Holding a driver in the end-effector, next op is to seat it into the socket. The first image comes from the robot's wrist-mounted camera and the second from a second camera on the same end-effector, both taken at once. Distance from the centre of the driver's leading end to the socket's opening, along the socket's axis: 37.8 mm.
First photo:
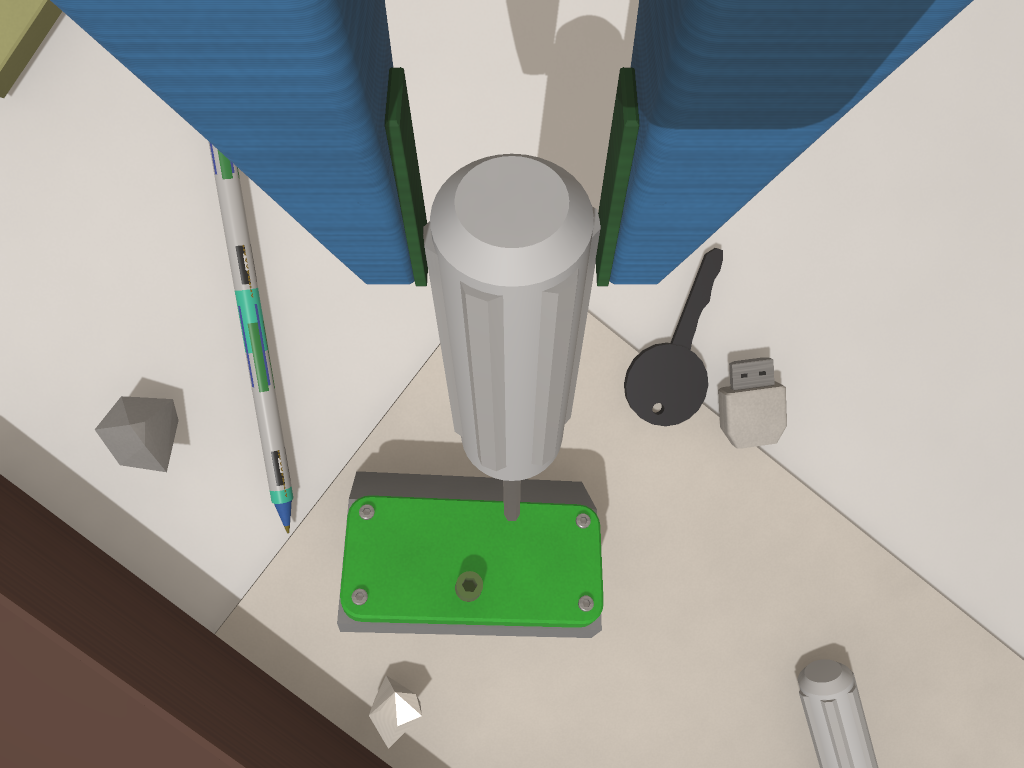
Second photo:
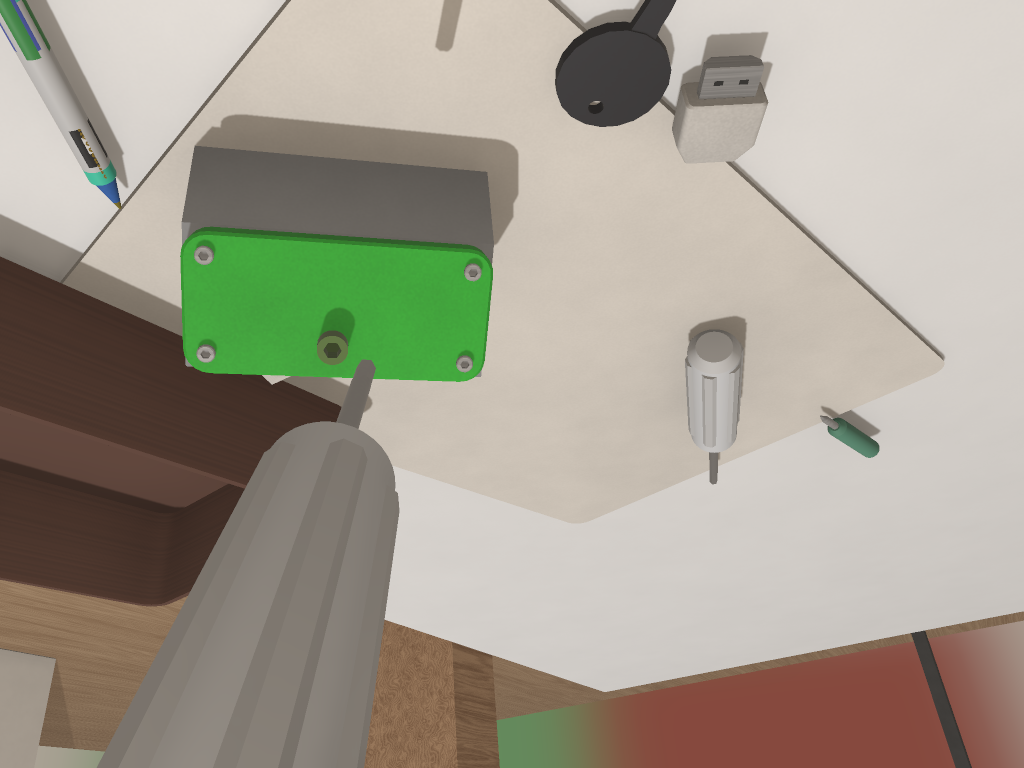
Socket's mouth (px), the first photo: (469, 584)
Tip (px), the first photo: (511, 514)
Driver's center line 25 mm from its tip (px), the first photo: (511, 480)
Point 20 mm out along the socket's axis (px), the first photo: (475, 568)
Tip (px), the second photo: (366, 367)
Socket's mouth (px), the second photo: (332, 350)
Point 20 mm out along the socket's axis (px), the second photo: (331, 378)
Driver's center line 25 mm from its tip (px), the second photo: (351, 413)
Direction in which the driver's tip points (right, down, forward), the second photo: [-0.06, -0.34, 0.94]
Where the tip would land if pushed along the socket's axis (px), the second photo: (363, 316)
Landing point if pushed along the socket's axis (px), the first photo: (495, 553)
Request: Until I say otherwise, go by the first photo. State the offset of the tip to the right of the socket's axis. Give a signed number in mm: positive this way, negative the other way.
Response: 7.0
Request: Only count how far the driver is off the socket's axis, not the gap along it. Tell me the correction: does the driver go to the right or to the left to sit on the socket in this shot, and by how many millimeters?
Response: To the left, 7.0 millimeters
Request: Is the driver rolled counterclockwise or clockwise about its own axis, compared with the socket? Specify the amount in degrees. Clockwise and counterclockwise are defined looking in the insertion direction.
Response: 0 degrees
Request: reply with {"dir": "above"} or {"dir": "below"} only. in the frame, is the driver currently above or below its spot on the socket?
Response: {"dir": "above"}
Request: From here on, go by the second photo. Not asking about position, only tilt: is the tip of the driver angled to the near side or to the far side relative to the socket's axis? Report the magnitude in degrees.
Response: 1 degree to the far side
